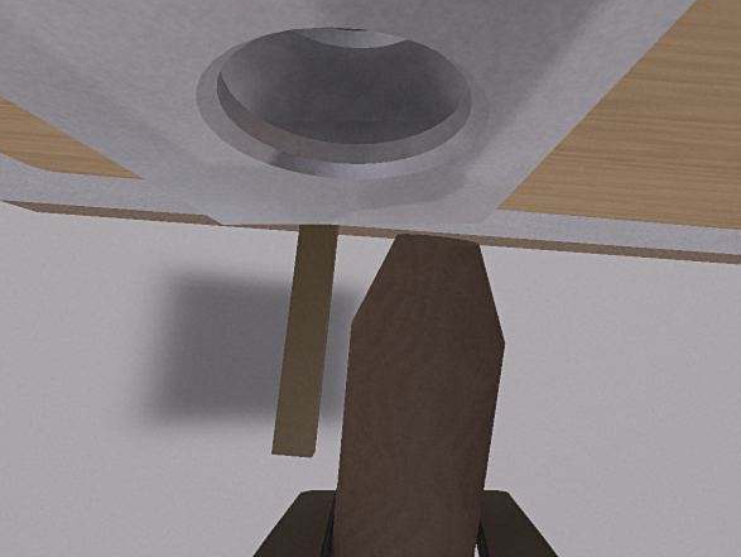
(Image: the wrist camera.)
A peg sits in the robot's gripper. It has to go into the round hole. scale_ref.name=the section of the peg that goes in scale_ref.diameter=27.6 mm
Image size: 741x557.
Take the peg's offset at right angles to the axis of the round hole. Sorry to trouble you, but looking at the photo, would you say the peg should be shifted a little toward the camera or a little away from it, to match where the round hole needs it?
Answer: toward
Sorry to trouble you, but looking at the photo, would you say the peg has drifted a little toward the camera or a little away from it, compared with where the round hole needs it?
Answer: away
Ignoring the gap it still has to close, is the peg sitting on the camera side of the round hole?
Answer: No
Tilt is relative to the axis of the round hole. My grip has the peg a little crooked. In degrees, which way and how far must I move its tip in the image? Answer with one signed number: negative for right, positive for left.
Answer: 7°
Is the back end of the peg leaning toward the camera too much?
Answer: No
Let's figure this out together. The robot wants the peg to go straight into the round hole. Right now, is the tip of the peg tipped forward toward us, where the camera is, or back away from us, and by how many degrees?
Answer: Forward toward us, 18 degrees.
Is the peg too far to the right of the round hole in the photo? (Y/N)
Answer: Y
